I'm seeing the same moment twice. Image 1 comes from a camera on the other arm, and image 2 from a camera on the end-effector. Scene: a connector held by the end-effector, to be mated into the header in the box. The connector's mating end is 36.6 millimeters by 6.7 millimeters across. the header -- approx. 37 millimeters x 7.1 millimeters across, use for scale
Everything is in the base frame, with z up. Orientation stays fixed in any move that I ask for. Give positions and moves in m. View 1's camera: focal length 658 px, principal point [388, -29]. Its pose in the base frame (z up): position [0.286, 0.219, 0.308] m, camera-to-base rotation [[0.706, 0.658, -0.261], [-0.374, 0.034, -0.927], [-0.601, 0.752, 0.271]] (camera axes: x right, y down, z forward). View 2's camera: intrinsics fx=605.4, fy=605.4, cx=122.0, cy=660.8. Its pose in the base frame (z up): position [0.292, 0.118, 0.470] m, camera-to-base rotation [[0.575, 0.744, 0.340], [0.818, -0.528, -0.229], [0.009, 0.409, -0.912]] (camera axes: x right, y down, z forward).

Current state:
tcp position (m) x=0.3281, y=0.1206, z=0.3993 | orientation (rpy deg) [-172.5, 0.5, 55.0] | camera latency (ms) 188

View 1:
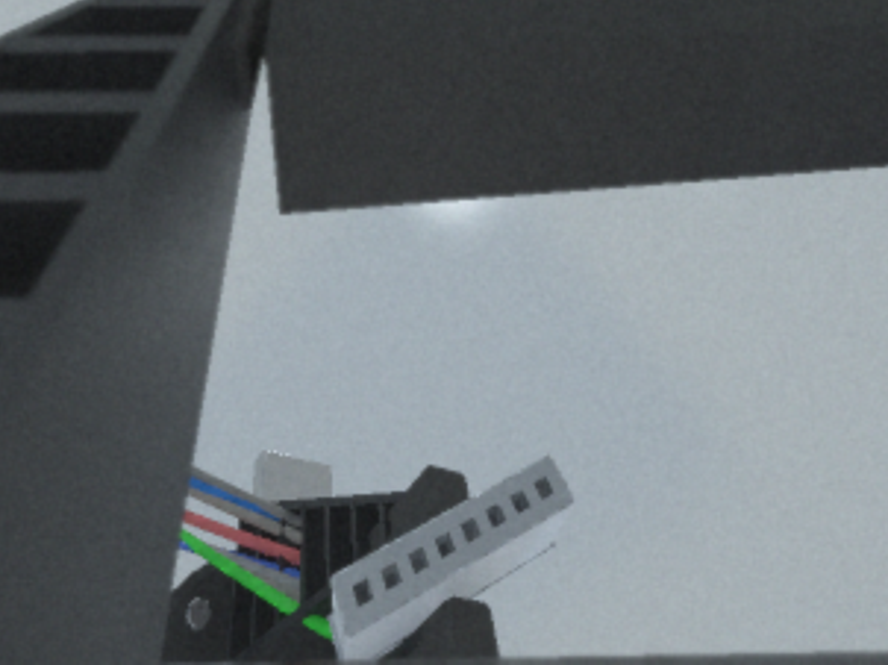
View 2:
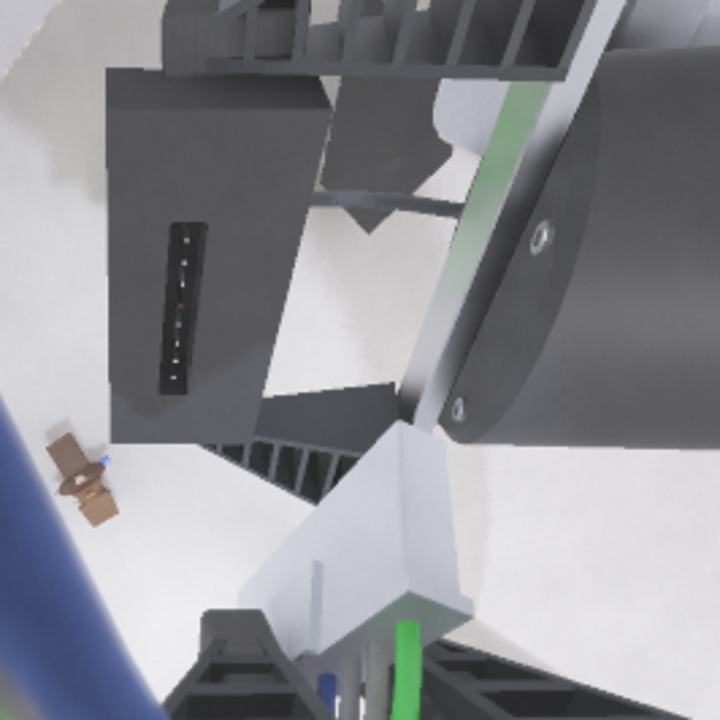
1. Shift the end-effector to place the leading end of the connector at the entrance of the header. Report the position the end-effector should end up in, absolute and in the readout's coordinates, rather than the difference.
x=0.2948, y=0.1264, z=0.3353

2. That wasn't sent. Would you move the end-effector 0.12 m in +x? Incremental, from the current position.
x=0.1200, y=0.0000, z=0.0000

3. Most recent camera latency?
188 ms
